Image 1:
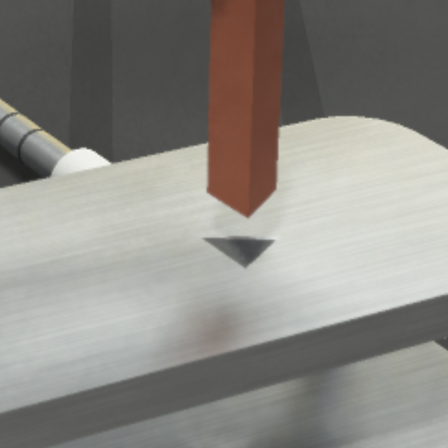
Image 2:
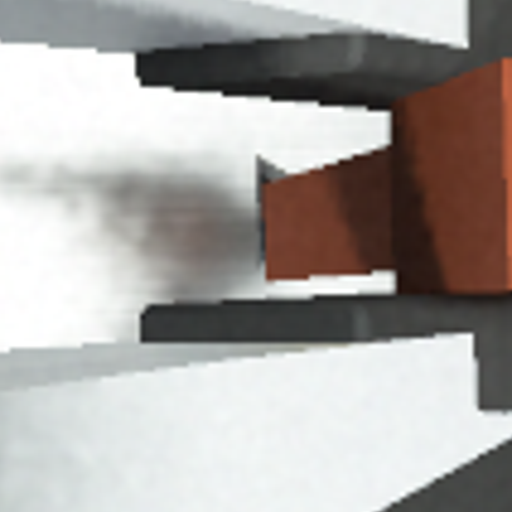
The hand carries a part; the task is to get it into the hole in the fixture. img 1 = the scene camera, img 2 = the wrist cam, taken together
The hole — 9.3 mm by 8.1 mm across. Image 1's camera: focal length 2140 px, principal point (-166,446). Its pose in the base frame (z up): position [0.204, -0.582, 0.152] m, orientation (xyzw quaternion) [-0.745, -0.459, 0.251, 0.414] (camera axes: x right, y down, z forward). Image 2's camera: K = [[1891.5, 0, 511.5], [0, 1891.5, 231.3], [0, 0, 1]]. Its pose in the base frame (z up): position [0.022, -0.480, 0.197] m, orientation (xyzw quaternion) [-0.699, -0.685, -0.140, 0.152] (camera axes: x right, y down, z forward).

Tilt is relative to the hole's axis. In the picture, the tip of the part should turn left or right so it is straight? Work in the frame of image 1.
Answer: left
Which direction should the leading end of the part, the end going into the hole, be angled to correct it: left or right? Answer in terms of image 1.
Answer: left
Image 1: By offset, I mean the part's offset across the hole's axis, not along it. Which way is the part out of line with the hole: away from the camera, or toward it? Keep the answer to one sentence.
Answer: It is out of line toward the camera.
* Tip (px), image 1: (243,201)
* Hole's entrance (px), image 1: (240,246)
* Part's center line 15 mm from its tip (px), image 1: (247,85)
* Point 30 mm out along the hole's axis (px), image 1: (268,13)
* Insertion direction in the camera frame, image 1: [-0.01, 0.85, 0.53]
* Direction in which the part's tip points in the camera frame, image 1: [0.07, 0.84, 0.54]
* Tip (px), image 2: (291,232)
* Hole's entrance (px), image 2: (289,210)
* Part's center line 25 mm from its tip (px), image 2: (366,218)
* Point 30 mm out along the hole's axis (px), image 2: (407,198)
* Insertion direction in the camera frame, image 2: [-0.40, 0.02, 0.91]
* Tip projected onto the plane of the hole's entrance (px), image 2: (267,234)
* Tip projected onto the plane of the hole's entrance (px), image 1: (237,257)
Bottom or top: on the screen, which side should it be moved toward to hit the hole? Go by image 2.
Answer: top
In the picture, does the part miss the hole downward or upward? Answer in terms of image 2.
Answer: It misses downward in the picture.
